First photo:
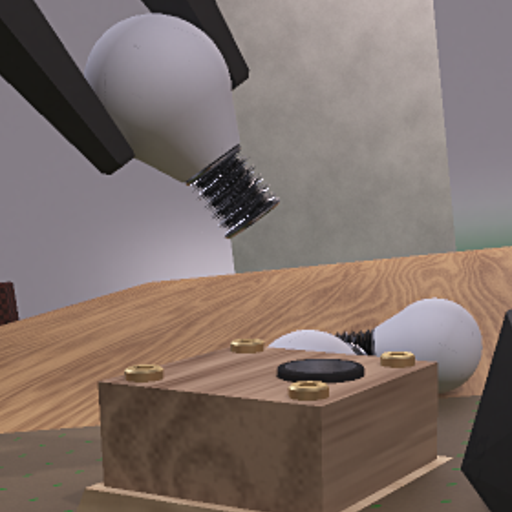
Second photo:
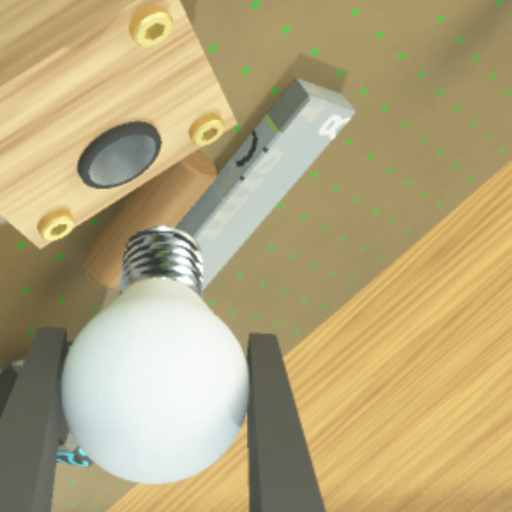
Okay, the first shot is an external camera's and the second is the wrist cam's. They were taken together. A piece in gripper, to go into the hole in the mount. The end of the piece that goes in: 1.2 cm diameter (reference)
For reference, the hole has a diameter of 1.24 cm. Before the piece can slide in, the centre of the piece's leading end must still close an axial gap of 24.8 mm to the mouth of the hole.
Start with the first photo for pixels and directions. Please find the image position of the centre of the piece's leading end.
(254, 220)
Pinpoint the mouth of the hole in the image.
(320, 365)
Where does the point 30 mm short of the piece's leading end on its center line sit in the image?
(145, 71)
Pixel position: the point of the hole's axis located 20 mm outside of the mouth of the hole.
(318, 250)
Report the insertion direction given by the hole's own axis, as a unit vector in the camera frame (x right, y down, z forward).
[0.00, 0.97, 0.23]
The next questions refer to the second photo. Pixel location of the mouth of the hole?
(122, 160)
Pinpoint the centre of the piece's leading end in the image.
(162, 254)
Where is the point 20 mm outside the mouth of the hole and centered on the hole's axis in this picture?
(178, 251)
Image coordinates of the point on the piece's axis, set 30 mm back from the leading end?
(155, 408)
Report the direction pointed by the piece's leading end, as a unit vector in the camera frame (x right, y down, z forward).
[-0.04, -0.67, 0.74]
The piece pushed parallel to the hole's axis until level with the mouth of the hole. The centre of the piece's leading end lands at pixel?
(90, 133)
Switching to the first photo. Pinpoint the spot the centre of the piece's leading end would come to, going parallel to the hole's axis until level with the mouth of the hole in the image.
(258, 361)
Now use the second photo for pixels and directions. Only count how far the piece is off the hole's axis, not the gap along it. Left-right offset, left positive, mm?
2.3 mm
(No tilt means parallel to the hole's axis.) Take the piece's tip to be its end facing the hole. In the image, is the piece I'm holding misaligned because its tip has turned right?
Yes
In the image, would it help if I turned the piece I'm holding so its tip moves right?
No
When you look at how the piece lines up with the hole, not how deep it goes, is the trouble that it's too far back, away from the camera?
No
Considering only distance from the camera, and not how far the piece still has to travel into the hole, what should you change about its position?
Move it farther from the camera
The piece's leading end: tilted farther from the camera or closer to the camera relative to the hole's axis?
farther
